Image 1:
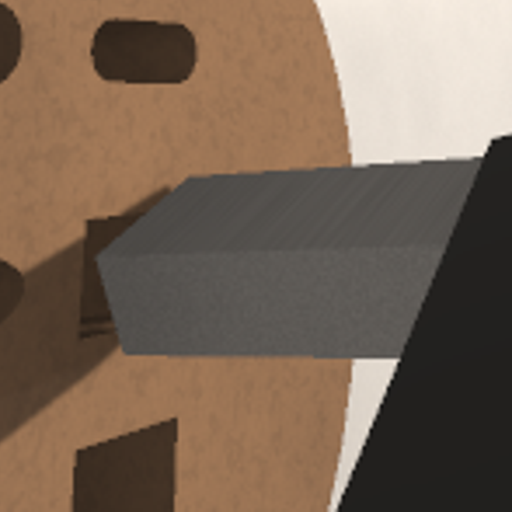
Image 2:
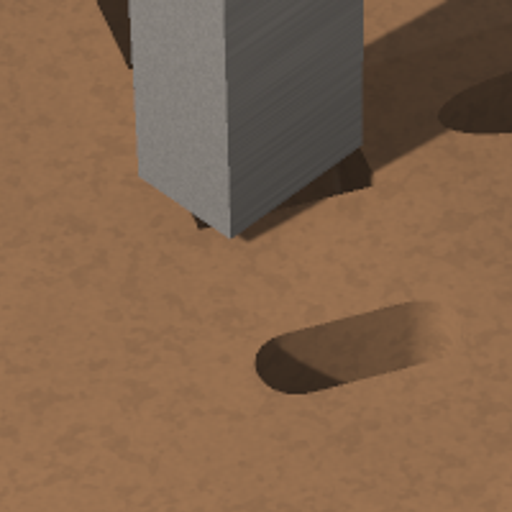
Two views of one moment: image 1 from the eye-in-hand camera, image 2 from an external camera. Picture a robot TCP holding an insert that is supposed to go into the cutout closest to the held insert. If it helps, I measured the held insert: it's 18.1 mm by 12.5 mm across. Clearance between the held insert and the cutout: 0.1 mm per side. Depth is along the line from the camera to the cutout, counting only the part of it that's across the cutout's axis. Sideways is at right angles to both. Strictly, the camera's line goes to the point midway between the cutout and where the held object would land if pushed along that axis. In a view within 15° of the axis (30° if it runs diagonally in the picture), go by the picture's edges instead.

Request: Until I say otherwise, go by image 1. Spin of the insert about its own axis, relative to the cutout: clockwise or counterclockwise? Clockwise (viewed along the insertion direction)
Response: Counterclockwise
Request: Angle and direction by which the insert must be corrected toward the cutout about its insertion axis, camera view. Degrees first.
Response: 26° clockwise
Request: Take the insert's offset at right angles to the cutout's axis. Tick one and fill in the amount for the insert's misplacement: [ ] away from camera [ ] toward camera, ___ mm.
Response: Away from camera, 1.9 mm
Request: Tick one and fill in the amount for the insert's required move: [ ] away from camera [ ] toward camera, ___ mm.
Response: Toward camera, 1.9 mm
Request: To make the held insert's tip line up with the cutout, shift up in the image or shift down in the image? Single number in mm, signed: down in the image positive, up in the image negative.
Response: 0.8
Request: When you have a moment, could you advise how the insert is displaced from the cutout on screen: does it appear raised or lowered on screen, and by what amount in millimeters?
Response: Raised, 0.8 mm
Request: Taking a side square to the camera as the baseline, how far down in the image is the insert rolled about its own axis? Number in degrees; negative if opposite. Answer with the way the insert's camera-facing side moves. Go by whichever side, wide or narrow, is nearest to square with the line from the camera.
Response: 31
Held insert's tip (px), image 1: x=158, y=261
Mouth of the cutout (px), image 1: x=136, y=269
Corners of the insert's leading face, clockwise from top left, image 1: x=95, y=256, x=188, y=176, x=213, y=265, x=123, y=355
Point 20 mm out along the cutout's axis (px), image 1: x=265, y=265
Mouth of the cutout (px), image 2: x=267, y=164
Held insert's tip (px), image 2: x=250, y=160
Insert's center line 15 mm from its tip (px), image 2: x=248, y=43
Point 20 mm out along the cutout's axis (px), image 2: x=264, y=6
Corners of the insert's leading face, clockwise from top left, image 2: x=138, y=176, x=270, y=84, x=362, y=144, x=230, y=239
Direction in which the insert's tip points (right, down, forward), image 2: [0.02, 0.64, 0.77]
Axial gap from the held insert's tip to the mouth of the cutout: 1.7 mm
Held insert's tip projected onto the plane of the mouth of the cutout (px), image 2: x=251, y=173
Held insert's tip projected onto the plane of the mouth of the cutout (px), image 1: x=147, y=261
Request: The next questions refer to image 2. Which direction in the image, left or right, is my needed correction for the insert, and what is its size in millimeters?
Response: Right, 1.7 mm
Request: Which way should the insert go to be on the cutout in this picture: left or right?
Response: right
